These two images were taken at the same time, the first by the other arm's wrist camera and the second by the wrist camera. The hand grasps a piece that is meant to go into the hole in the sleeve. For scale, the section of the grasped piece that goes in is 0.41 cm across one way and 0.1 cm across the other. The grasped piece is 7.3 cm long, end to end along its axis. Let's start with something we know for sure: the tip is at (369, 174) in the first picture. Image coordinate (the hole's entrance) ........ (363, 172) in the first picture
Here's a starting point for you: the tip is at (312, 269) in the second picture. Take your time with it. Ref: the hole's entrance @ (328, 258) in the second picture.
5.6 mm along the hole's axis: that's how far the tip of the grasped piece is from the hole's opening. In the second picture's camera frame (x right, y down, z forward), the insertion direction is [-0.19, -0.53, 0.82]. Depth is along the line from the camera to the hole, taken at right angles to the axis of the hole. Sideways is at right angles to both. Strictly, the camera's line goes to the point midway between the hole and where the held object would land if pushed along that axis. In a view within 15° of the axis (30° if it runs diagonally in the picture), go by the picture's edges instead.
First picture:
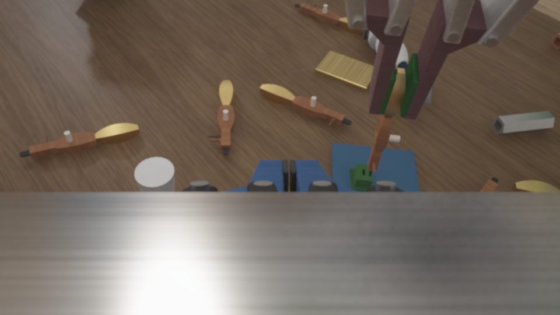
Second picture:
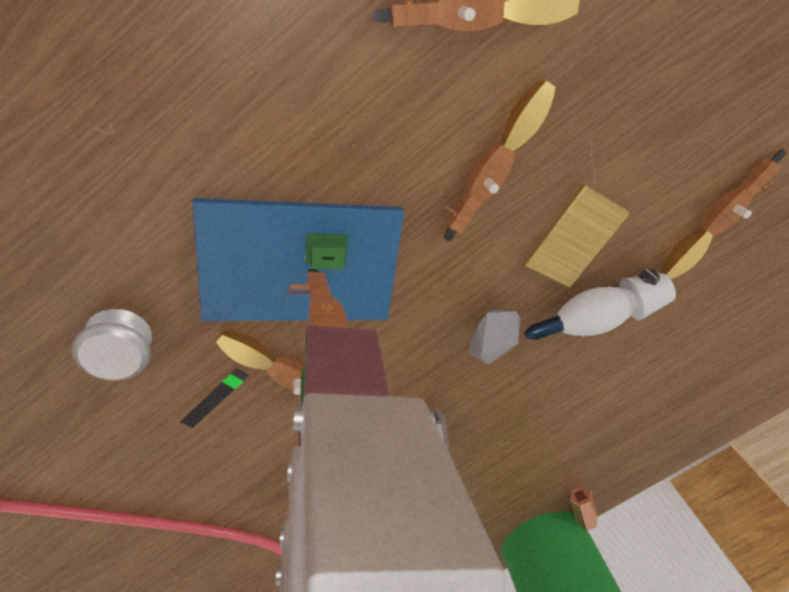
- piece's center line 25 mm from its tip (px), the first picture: (378, 143)
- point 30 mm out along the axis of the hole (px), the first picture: (374, 138)
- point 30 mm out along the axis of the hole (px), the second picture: (336, 299)
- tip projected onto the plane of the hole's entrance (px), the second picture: (311, 262)
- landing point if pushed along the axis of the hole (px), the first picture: (367, 180)

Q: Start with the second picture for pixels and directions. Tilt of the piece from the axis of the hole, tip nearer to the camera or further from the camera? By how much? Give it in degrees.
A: 1 degree nearer

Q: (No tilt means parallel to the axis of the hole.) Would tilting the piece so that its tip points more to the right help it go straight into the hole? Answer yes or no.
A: yes

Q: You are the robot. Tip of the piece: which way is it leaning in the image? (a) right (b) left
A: b

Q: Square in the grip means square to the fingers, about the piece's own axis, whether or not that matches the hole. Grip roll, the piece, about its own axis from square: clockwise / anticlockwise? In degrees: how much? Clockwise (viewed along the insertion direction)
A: Can't tell exactly from this view: probably between 23 degrees clockwise and 9 degrees anticlockwise. I'd look again from closer, or from another side.

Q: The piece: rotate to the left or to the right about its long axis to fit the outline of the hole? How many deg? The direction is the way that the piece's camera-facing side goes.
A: Hard to tell from this view: somewhere between 22 degrees left and 10 degrees right. I'd look again from closer, or from another side.

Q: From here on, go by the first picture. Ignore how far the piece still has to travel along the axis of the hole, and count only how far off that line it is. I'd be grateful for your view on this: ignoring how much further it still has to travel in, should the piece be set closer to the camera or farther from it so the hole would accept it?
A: farther
